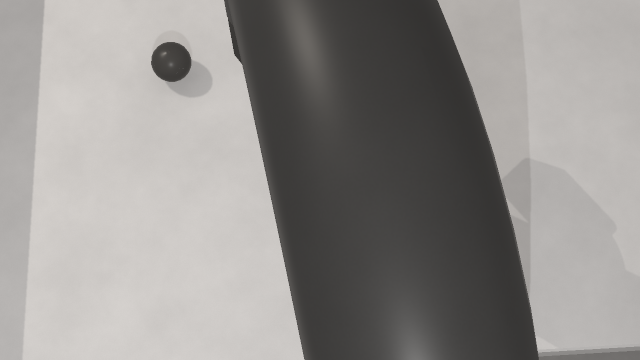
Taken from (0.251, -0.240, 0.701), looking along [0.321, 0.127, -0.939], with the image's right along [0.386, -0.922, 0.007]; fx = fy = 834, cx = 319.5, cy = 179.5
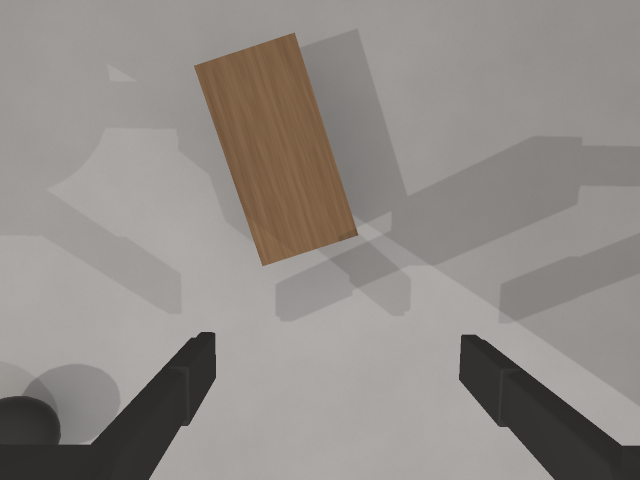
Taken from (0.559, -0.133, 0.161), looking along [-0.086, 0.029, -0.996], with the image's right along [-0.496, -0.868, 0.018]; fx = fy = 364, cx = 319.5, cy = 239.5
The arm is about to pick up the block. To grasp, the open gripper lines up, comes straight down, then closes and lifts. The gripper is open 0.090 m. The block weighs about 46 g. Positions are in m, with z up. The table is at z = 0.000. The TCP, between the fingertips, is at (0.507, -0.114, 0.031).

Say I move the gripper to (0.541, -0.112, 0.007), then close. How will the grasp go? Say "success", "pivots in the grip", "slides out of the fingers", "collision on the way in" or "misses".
slides out of the fingers
